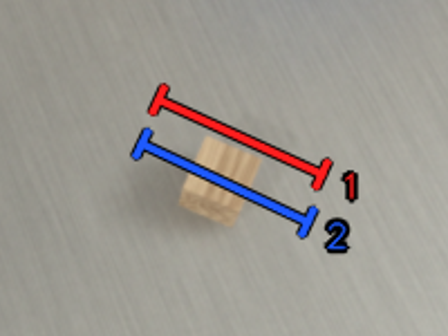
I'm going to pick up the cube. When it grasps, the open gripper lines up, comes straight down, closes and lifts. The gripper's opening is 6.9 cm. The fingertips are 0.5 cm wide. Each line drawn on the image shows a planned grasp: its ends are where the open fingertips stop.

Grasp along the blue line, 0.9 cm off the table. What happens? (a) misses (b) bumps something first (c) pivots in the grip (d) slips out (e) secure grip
e
